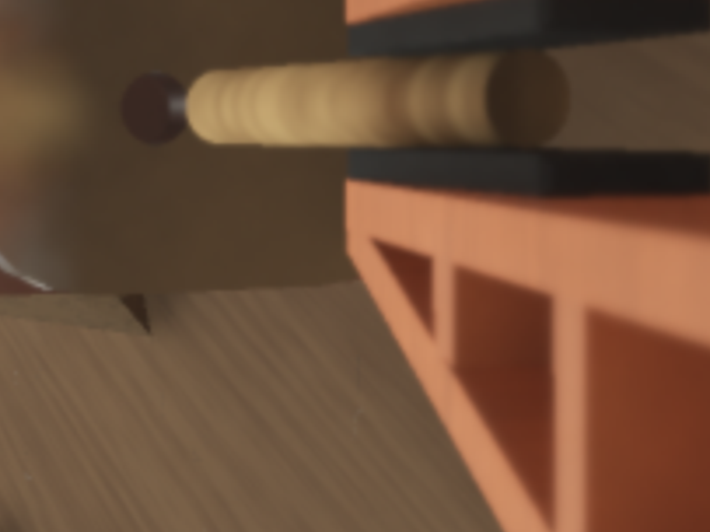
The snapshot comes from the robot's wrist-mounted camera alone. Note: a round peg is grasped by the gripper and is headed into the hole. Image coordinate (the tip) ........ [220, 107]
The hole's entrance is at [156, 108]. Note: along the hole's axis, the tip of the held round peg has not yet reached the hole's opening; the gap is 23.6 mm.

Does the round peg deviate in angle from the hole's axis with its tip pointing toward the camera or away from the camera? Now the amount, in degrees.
0.1° toward
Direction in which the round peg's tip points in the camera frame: [-0.45, 0.01, 0.89]
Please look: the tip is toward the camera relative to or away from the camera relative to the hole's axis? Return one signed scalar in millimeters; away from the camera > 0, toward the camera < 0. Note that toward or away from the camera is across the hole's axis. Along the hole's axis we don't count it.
-3
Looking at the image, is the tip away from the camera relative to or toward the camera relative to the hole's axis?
Toward
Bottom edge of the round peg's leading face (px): [221, 143]
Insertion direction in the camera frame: [-0.45, 0.01, 0.90]
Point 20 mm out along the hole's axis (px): [239, 106]
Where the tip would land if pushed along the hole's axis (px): [123, 109]
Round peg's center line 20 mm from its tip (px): [326, 104]
